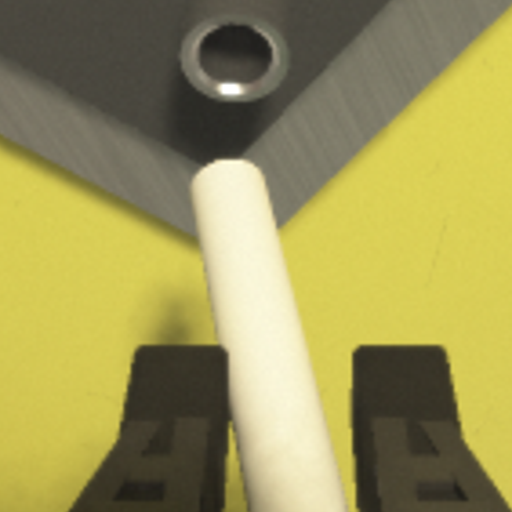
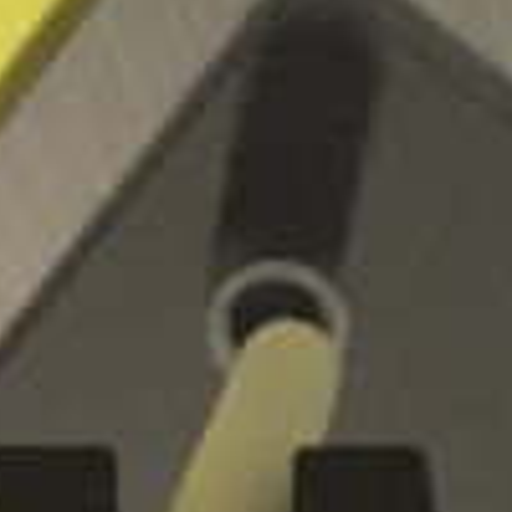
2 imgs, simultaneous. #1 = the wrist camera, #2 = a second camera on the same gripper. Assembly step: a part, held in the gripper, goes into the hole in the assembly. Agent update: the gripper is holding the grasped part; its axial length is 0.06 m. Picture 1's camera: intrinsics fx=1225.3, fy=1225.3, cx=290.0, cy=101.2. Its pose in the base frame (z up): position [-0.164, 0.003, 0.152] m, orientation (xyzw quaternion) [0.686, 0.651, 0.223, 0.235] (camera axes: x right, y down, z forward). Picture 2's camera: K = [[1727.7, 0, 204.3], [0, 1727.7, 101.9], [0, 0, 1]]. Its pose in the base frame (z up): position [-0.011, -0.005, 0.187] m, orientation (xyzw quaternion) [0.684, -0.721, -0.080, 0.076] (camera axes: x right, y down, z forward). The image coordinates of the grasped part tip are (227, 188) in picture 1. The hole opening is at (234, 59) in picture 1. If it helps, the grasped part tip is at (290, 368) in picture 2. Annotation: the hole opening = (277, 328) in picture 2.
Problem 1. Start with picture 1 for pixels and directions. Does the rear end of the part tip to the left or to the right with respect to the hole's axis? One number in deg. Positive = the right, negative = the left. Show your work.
Leading end at (227, 188)
30 mm back along its center line: (270, 384)
If it were straight, that would be at (215, 389)
The difference has a component of 54.8 px to the right
At about 10.03 px/mm, that's 54.8 / 10.03 = 5.5 mm
Its rear end leans asin(5.5 / 30) = 11° that way, so its leading end points to the left
Final answer: 11
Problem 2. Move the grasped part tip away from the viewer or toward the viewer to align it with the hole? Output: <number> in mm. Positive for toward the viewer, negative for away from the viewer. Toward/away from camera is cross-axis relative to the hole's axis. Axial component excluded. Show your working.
Picture 1: leading end at (227, 188), hole at (234, 59)
Picture 2: leading end at (290, 368), hole at (277, 328)
Let g be the gap along the axis, d the offset away from picture 1's camera, and s the offset to the right in picture 1
s ≈ 0.1 mm
In picture 1 it looks 15.4 mm out along the axis: 0.59 g + 0.81 d = 15.4
In picture 2 it looks 3.6 mm out along the axis: 0.35 g - 0.92 d - 0.18 s = 3.6
Solving: g = 20.7 mm, d = 3.9 mm
Final answer: 3.9
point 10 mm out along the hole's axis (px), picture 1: (231, 106)
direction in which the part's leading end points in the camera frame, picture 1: [-0.18, -0.60, 0.78]
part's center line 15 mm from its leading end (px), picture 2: (264, 438)
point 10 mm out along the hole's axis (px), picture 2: (281, 364)
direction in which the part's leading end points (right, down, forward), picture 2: [0.18, -0.22, 0.96]
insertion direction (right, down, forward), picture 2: [0.00, -0.22, 0.98]
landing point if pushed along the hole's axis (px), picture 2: (280, 291)
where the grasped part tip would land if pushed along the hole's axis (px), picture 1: (233, 82)
